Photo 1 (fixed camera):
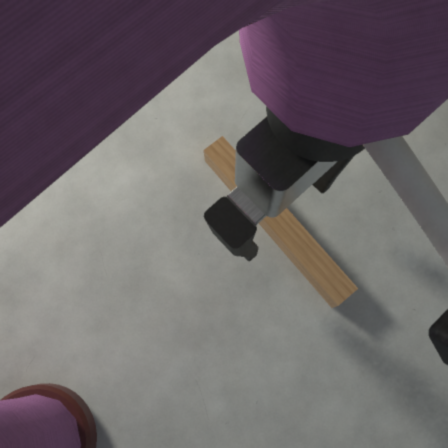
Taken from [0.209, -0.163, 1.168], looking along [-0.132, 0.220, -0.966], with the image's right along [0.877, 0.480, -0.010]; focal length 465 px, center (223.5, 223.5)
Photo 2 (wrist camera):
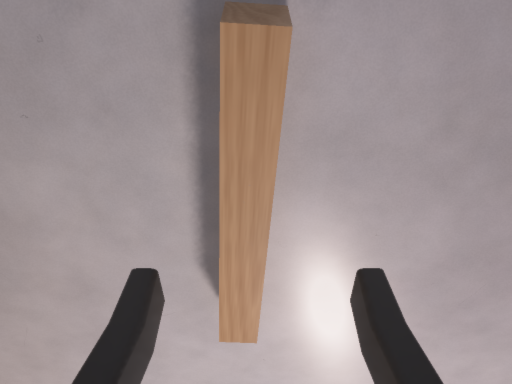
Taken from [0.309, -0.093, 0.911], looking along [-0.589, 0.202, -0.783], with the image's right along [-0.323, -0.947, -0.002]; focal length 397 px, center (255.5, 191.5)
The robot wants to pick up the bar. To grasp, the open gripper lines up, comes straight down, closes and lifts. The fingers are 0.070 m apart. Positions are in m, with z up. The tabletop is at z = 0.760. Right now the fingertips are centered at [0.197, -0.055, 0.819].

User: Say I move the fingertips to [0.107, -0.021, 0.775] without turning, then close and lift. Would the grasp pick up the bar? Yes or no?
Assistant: Yes

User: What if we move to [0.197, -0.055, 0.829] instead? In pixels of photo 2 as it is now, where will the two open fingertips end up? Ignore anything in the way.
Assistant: [156, 309] and [358, 309]

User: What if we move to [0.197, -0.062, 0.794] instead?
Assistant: [188, 234] and [358, 234]

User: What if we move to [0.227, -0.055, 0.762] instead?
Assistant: [155, 140] and [316, 140]

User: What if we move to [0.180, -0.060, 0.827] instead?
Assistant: [190, 328] and [378, 328]

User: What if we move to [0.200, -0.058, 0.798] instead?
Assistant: [175, 239] and [349, 239]

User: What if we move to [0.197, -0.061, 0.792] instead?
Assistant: [185, 232] and [354, 232]

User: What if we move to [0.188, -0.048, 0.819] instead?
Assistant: [155, 305] and [337, 305]
